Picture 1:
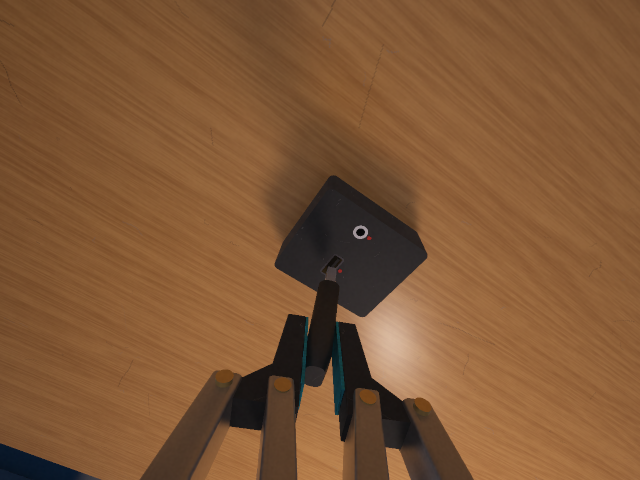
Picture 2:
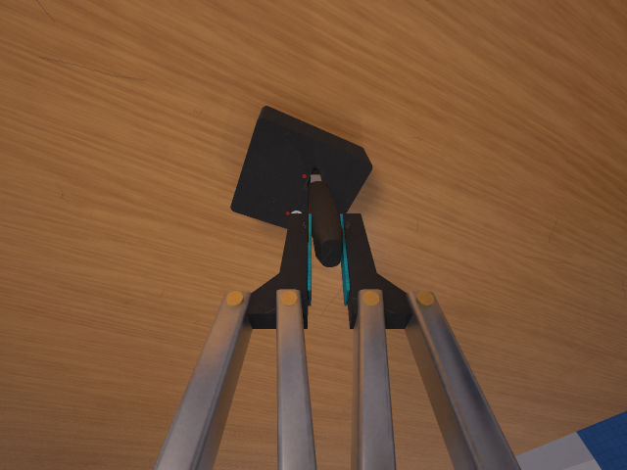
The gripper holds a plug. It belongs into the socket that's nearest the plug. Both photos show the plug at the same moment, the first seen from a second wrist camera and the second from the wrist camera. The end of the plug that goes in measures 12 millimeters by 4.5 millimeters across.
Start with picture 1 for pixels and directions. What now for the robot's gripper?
Swing the plug's tail end 3° right and 3° towards the camera, pivoting on its leading end. Roll it 24° clockwise, as seen from its tail end. Shift the plug 0.7 mm towards the camera. Then guide it straight in.
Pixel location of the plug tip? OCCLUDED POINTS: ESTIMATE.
[330, 276]
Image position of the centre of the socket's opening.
[331, 265]
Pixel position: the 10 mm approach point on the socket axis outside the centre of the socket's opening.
[331, 277]
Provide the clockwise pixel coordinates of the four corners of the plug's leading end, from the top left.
[328, 266], [337, 268], [332, 286], [323, 284]
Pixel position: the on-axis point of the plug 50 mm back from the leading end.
[315, 366]
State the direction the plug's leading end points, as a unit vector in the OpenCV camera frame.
[0.13, -0.52, 0.85]
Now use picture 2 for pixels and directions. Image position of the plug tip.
[315, 186]
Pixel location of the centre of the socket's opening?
[313, 179]
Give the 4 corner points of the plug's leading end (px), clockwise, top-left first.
[310, 174], [320, 174], [319, 197], [310, 197]
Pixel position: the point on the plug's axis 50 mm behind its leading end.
[329, 247]
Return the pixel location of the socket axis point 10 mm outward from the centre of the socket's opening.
[314, 189]
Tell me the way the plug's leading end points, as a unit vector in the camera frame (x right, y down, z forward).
[-0.09, -0.55, 0.83]
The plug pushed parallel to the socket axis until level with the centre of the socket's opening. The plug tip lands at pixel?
[314, 178]
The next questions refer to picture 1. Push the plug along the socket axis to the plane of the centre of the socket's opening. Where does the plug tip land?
[331, 266]
